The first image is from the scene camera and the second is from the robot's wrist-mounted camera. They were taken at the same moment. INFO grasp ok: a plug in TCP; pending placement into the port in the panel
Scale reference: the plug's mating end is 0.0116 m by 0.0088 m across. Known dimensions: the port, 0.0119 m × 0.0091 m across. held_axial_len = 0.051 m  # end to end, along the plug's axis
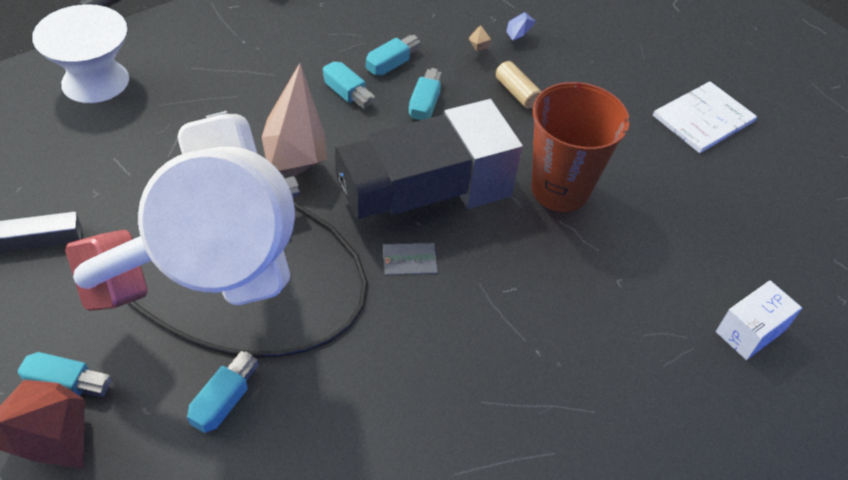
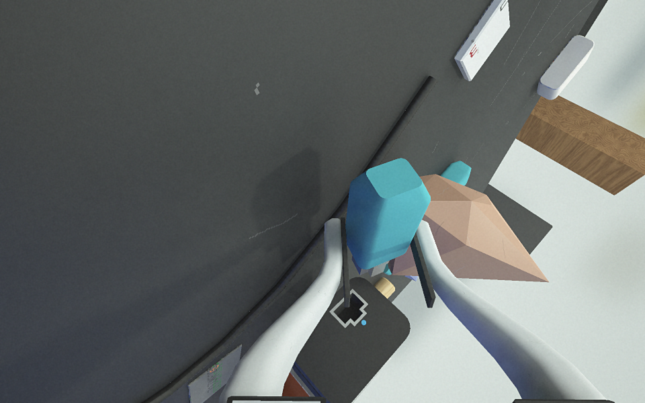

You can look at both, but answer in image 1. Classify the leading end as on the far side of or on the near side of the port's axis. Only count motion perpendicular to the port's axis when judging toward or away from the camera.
Far side

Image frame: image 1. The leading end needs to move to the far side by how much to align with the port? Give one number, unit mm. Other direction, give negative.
-8

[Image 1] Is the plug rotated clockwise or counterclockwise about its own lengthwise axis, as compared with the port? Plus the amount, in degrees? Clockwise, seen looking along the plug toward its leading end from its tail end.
Clockwise, 20 degrees

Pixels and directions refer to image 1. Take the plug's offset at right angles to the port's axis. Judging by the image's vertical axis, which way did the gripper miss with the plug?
Up

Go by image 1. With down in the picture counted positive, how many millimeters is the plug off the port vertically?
-7 mm

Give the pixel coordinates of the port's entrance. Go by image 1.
(342, 183)

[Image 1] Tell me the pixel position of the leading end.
(296, 185)

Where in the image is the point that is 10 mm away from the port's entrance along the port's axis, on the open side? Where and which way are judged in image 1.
(328, 187)

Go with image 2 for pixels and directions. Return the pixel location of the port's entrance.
(348, 307)

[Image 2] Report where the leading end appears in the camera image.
(369, 261)

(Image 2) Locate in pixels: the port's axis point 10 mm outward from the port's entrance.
(350, 300)

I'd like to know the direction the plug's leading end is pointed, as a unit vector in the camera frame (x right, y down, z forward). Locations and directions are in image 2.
[0.00, 0.55, 0.84]

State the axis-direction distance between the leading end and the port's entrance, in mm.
29 mm

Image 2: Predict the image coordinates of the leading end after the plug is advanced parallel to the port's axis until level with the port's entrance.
(362, 288)

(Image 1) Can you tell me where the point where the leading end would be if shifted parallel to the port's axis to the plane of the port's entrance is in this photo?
(337, 174)
